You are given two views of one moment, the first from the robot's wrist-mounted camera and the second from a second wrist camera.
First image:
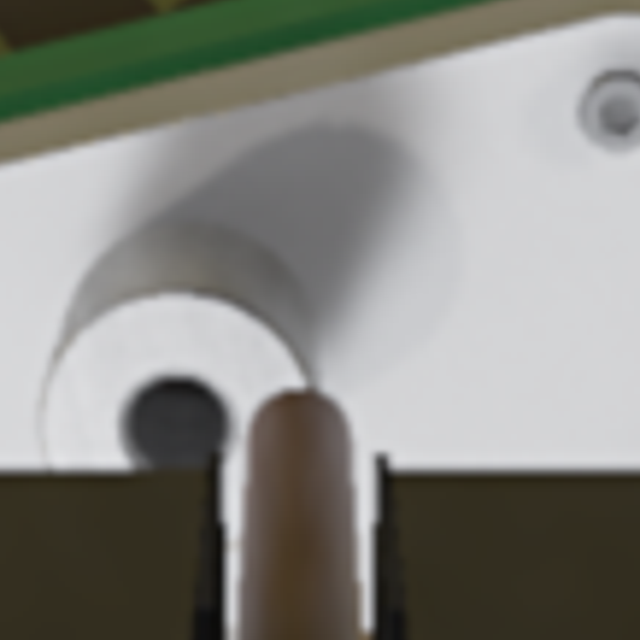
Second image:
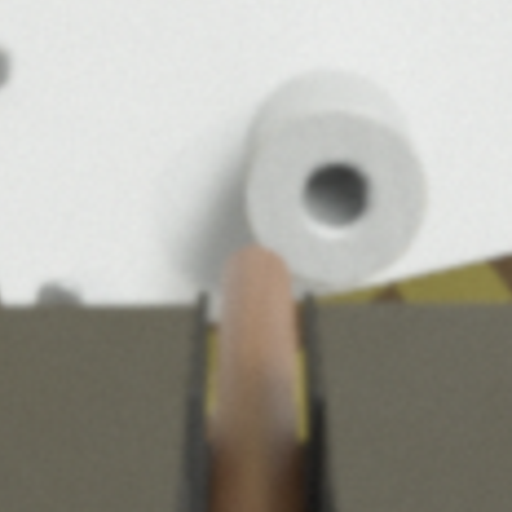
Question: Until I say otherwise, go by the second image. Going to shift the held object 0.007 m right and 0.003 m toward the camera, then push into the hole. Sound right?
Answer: Yes. It's already straight, so go ahead.
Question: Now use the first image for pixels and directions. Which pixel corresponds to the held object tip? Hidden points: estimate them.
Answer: (299, 435)
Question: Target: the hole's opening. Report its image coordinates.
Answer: (178, 427)
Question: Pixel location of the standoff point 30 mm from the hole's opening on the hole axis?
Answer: (151, 623)
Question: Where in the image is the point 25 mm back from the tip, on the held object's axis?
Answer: (299, 610)
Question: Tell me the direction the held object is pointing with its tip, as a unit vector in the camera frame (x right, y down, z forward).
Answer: [0.00, -0.37, 0.93]
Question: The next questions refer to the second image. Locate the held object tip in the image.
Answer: (256, 277)
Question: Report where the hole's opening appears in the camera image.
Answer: (335, 198)
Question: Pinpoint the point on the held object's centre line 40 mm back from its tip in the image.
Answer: (256, 482)
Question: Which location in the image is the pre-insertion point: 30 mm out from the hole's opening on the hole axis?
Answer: (353, 309)
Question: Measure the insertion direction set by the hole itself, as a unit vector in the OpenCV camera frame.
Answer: [0.00, -0.37, 0.93]
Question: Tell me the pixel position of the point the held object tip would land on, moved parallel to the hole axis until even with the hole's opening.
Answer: (256, 235)
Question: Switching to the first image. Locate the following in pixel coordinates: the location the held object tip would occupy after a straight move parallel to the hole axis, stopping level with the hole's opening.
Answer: (299, 370)
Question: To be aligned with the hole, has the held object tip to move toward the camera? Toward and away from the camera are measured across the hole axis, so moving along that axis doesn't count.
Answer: no
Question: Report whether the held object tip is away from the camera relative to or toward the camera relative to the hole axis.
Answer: toward
